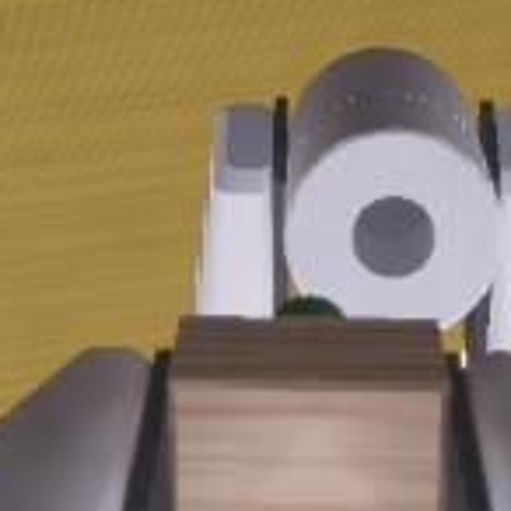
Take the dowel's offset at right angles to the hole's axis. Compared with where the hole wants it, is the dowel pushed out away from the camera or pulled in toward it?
Pushed out
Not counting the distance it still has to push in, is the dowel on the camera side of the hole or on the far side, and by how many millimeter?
On the far side, 2.6 mm.
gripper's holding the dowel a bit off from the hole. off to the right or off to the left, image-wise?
to the left
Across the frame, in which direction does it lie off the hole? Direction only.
left
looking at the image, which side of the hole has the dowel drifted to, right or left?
left
